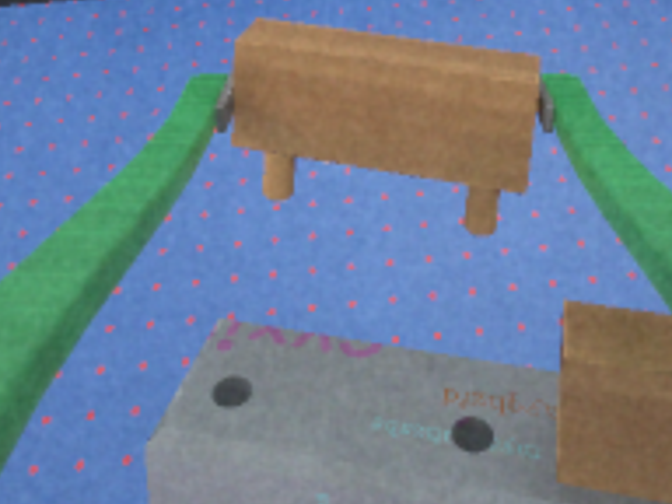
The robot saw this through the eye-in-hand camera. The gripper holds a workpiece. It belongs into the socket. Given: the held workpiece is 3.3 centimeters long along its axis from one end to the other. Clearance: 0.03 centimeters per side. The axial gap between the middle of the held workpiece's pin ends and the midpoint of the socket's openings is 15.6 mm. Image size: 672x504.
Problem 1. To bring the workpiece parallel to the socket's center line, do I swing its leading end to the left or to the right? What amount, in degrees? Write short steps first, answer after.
Leading end at (376, 211)
30 mm back along its center line: (387, 65)
If it were straight, that would be at (376, 63)
The difference has a component of 10.6 px to the right
At about 5.51 px/mm, that's 10.6 / 5.51 = 1.9 mm
Its back end leans asin(1.9 / 30) = 4° that way, so its leading end points to the left
Answer: Right, 4°
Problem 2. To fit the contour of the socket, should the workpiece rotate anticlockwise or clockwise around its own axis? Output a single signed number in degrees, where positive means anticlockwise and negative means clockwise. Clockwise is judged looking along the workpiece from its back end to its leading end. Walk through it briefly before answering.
Across its leading end, its midline runs from (264, 191) to (495, 231)
Matched to the socket, that would run from (265, 190) to (495, 233)
So it's rolled about 1° anticlockwise
Answer: -1
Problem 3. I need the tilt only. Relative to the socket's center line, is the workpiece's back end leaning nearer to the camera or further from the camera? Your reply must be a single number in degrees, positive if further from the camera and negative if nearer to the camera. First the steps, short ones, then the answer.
Leading end at (376, 211)
30 mm back along its center line: (387, 65)
If it were straight, that would be at (376, 63)
The difference has a component of 0.9 px nearer to the camera
At about 2.27 px/mm, that's 0.9 / 2.27 = 0.4 mm
Its back end leans asin(0.4 / 30) = 1° that way, so its leading end points further from the camera
Answer: -1
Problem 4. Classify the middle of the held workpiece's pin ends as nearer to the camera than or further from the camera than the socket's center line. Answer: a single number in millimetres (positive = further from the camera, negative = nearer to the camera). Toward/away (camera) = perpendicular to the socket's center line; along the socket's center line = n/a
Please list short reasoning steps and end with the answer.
Leading end at (376, 211), socket at (348, 412)
Gap along the axis ≈ 15.6 mm
Pushed straight in, it lands at (377, 282)
Its miss has a component of 127.5 px further from the camera
Scale that way ≈ 4.2 px/mm
Offset = 127.5 / 4.2 = 30.4 mm
Answer: 30.4
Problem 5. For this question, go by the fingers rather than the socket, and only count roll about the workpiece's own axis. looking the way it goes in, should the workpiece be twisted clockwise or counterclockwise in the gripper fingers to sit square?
counterclockwise
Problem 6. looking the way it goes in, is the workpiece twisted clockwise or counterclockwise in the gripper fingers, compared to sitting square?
clockwise
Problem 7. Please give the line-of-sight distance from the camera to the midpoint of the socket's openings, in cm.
15.2 cm
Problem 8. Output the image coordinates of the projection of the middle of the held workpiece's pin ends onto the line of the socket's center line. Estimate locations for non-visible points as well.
(347, 327)
